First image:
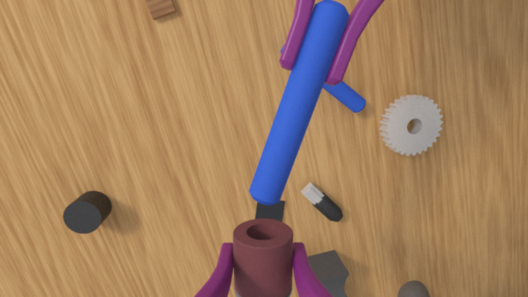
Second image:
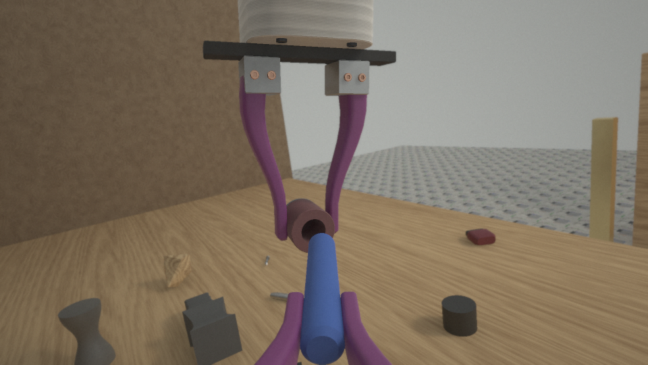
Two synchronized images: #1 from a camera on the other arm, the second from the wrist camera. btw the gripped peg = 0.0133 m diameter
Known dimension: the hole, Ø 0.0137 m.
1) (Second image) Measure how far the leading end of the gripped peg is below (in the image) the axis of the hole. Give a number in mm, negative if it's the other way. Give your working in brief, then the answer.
Tip at [321, 244], hole at [313, 231]
Gap along the axis ≈ 12.7 mm
Pushed straight in, it lands at [313, 236]
Its miss has a component of 4.9 px down in the image
Scale that way ≈ 1.78 px/mm
Offset = 4.9 / 1.78 = 2.8 mm
Answer: 2.8
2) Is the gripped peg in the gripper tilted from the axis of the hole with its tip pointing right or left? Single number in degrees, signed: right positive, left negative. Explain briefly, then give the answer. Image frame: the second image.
Tip at [321, 244]
50 mm back along its center line: [322, 297]
If it were straight, that would be at [366, 289]
The difference has a component of 41.9 px left
At about 2.52 px/mm, that's 41.9 / 2.52 = 16.6 mm
Its back end leans asin(16.6 / 50) = 19° that way, so its tip points right
Answer: 19
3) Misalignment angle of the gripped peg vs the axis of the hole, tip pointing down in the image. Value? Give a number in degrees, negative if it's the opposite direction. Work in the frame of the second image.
-2
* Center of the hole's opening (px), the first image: [263, 231]
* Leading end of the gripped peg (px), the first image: [262, 199]
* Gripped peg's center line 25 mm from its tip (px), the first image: [283, 143]
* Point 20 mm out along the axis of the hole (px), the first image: [262, 185]
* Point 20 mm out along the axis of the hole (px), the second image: [326, 244]
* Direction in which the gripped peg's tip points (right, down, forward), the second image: [-0.01, -0.22, 0.98]
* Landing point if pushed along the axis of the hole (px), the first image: [262, 228]
